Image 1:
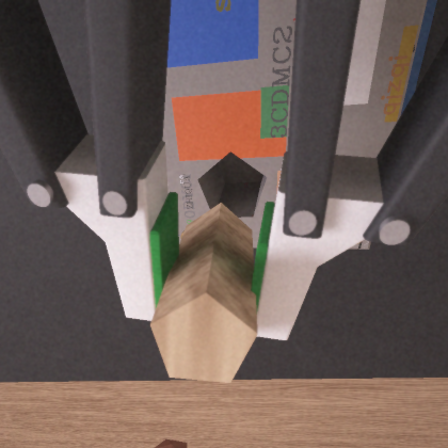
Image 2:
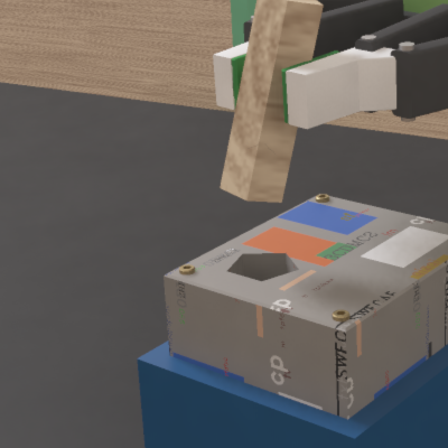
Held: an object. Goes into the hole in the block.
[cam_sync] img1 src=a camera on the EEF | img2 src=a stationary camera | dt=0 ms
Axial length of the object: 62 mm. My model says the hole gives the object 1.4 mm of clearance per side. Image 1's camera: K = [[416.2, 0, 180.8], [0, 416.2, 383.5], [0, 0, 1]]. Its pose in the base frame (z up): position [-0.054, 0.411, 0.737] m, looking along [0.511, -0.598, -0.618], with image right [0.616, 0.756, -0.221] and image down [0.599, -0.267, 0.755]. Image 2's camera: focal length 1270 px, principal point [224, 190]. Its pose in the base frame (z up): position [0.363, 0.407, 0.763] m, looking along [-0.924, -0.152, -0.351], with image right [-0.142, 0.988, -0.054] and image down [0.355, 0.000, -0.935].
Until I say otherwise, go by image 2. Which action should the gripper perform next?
Tilt the object's tail end 14 degrees left and 5 degrees to the near side, pivoting on its tip. Twist it 7 degrees counterclockwise, as seen from its tail end. Shift the object 2.3 mm right and 1.8 mm to the far side. Then slide it straight in.
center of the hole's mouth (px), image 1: [232, 189]
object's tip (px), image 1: [218, 238]
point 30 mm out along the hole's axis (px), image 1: [217, 236]
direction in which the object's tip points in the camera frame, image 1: [0.12, -0.60, 0.79]
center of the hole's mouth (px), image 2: [263, 265]
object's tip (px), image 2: [252, 192]
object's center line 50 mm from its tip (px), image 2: [284, 37]
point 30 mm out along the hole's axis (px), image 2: [259, 178]
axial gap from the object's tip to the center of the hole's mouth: 26.0 mm
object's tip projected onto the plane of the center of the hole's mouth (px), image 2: [256, 268]
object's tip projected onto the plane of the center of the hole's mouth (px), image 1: [230, 198]
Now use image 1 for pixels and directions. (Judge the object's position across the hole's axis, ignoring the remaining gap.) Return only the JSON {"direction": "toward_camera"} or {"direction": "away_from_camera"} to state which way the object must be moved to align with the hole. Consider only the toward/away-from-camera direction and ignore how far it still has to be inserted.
{"direction": "toward_camera"}
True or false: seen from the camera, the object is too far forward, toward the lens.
False
